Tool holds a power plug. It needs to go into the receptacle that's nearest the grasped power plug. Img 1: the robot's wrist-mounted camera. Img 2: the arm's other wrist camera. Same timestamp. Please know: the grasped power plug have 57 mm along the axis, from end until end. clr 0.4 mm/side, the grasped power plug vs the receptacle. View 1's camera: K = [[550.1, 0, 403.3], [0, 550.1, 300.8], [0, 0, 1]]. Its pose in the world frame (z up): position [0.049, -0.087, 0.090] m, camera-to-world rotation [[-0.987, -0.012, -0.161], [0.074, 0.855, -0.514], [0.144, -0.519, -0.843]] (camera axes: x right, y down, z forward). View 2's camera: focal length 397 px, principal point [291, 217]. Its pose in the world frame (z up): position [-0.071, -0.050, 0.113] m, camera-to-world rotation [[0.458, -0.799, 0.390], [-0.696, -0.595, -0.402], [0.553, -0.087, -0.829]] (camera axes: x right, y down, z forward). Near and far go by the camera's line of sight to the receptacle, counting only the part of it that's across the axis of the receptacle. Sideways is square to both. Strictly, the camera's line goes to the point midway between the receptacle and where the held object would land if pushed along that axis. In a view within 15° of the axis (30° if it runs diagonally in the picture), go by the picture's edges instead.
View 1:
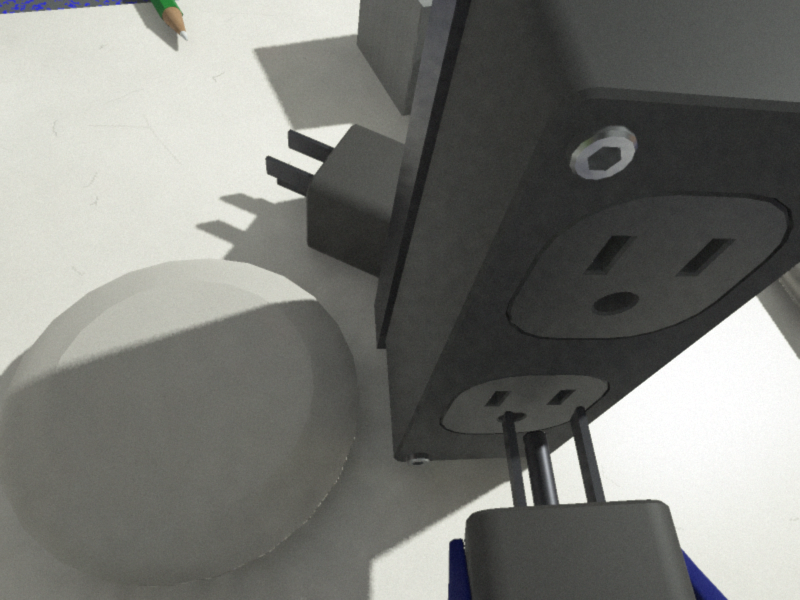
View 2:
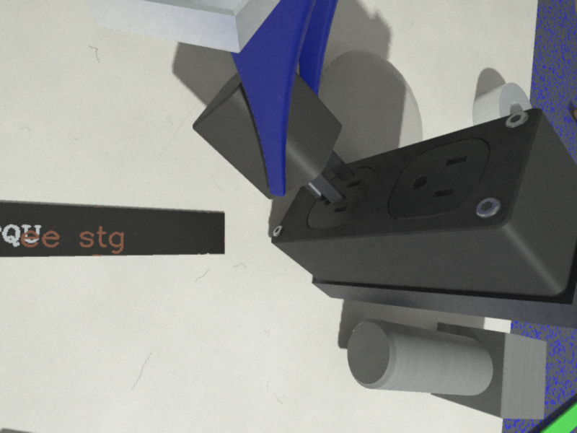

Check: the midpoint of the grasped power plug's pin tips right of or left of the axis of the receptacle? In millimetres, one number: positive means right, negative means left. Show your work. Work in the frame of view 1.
Tip at [538, 423], receptacle at [520, 407]
Gap along the axis ≈ 4.3 mm
Pushed straight in, it lands at [533, 402]
Its miss has a component of 13.7 px right
Scale that way ≈ 5.15 px/mm
Offset = 13.7 / 5.15 = 2.7 mm
Answer: 2.7
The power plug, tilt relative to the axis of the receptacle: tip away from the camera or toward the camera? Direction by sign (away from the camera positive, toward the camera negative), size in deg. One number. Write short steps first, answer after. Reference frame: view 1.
Tip at [538, 423]
20 mm back along its center line: [557, 535]
If it were straight, that would be at [561, 535]
The difference has a component of 0.5 px toward the camera
At about 0.71 px/mm, that's 0.5 / 0.71 = 0.7 mm
Its tail end leans asin(0.7 / 20) = 2° that way, so its tip points away from the camera
Answer: 2
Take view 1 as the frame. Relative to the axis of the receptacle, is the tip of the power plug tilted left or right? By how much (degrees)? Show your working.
Tip at [538, 423]
20 mm back along its center line: [557, 535]
If it were straight, that would be at [561, 535]
The difference has a component of 3.6 px left
At about 5.92 px/mm, that's 3.6 / 5.92 = 0.6 mm
Its tail end leans asin(0.6 / 20) = 2° that way, so its tip points right
Answer: Right, 2 degrees
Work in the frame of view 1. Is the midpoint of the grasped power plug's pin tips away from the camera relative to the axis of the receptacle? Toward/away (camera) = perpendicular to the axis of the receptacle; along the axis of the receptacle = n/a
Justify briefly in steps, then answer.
View 1: tip at [538, 423], receptacle at [520, 407]
View 2: tip at [334, 193], receptacle at [338, 197]
Let g be the gap along the axis, d the offset away from view 1's camera, and s the offset to the right in view 1
s ≈ 2.7 mm
In view 1 it looks 3.4 mm out along the axis: 0.95 g + 0.32 d = 3.4
In view 2 it looks -0.2 mm across the axis (down is positive): 0.82 d + 0.57 s = -0.2
Solving: g = 4.3 mm, d = -2.1 mm
Answer: No
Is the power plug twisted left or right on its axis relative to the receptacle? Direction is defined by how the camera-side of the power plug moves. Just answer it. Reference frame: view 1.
Left
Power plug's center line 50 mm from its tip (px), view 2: [244, 99]
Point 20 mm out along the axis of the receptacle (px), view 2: [305, 166]
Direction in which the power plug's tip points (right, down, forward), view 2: [0.67, 0.62, 0.40]
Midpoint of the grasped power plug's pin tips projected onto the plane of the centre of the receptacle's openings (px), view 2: [341, 199]
